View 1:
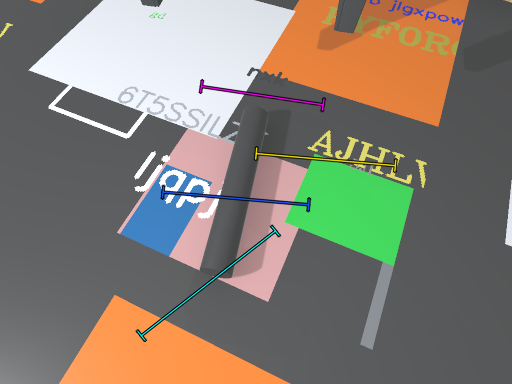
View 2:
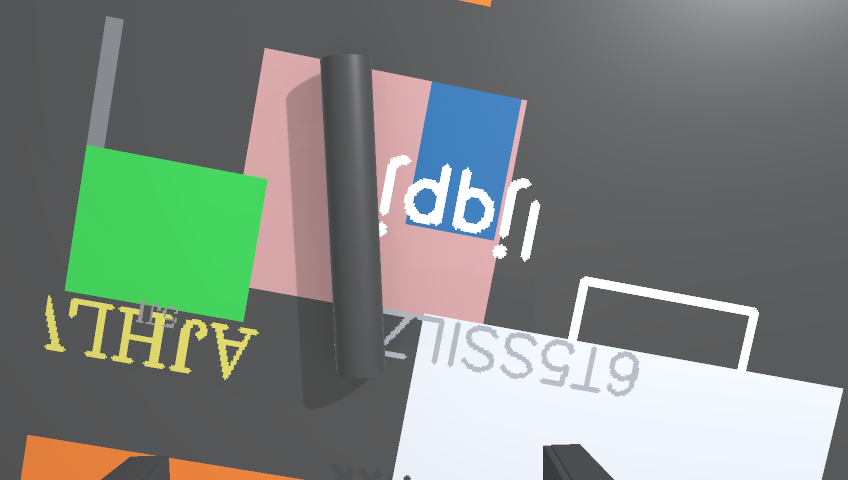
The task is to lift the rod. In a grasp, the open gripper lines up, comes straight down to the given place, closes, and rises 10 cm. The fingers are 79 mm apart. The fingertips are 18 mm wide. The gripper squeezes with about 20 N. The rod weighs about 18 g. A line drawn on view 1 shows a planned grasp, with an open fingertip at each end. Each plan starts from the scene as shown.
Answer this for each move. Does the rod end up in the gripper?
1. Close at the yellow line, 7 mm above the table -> No
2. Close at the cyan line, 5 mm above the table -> No
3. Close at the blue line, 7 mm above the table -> Yes
